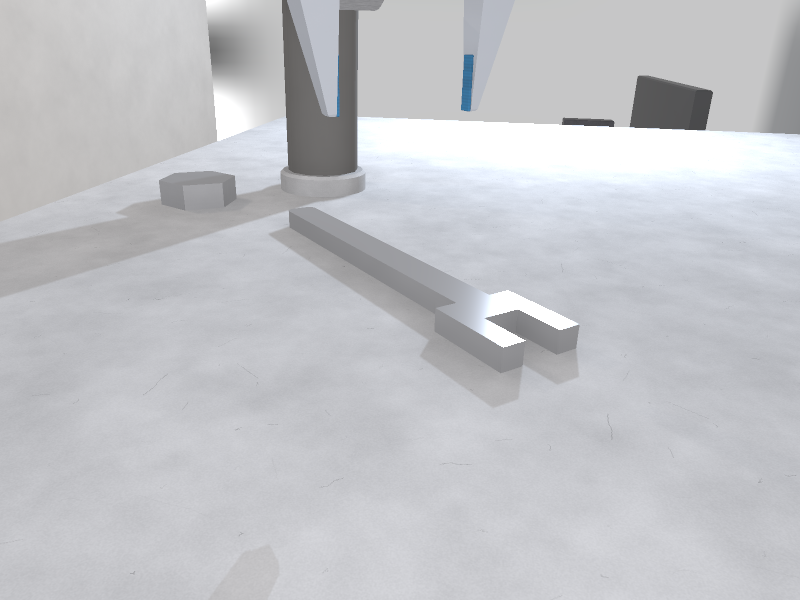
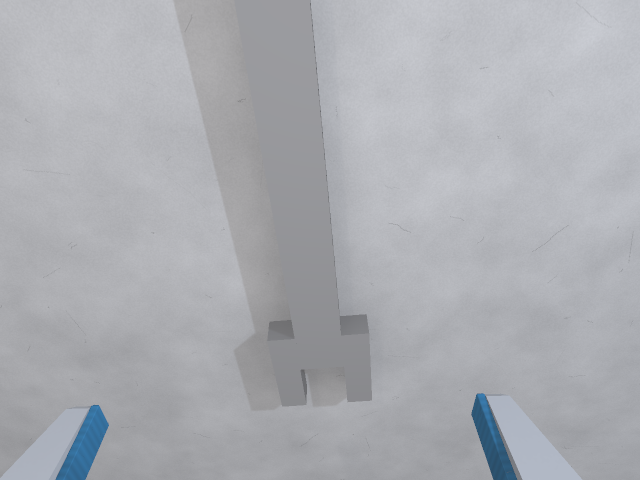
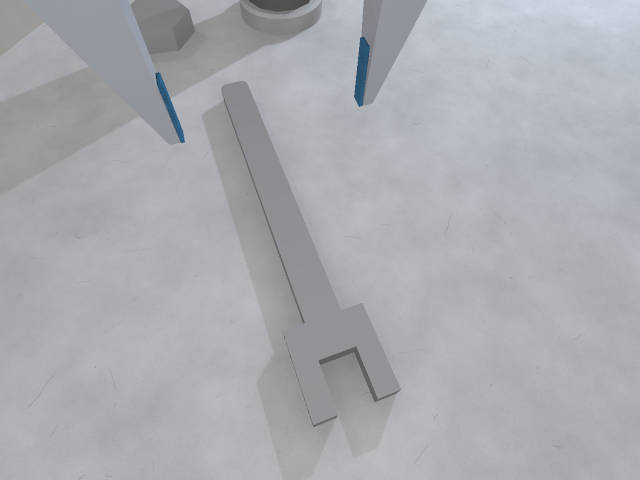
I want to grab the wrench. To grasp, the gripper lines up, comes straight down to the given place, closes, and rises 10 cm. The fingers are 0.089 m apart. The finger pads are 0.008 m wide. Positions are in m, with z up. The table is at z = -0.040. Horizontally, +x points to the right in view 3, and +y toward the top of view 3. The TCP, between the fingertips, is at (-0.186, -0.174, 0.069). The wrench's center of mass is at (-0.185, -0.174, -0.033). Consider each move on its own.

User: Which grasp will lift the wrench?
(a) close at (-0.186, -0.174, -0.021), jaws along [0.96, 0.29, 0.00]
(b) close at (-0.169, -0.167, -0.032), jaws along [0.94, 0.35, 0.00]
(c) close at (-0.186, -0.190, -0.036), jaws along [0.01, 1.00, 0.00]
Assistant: (b)

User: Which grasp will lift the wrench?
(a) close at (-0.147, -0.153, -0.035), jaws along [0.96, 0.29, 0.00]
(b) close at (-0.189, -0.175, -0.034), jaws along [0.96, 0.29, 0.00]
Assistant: (b)

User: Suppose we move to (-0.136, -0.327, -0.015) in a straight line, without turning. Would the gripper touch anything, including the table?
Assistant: No.
